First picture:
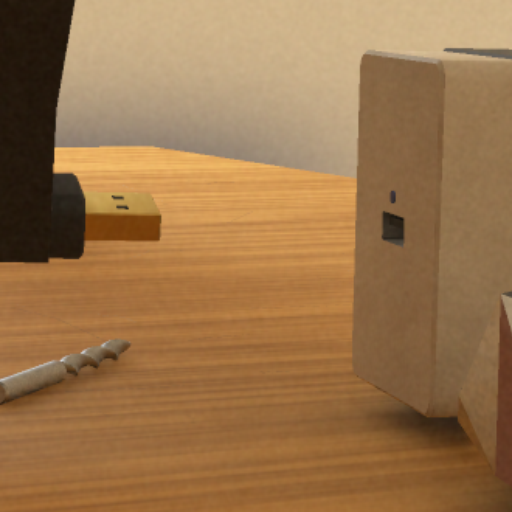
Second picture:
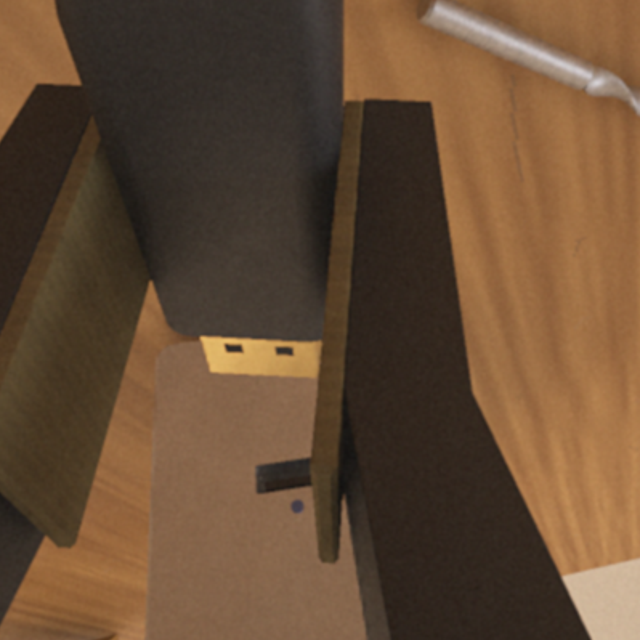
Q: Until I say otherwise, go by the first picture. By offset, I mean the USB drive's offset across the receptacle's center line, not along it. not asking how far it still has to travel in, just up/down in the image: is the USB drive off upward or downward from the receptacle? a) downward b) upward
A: b
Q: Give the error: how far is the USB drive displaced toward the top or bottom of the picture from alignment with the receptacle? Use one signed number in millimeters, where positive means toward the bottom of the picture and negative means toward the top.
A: -1.9 mm
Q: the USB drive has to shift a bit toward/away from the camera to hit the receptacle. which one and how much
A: toward, 0.8 mm
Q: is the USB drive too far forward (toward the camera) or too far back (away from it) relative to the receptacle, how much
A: too far back, 0.8 mm
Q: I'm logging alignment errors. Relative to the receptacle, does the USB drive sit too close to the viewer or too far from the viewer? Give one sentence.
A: It sits too far from the viewer.
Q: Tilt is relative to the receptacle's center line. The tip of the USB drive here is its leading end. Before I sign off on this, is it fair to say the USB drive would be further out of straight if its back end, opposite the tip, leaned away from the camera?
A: Yes
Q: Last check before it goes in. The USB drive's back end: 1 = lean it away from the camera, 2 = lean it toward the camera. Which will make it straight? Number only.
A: 2
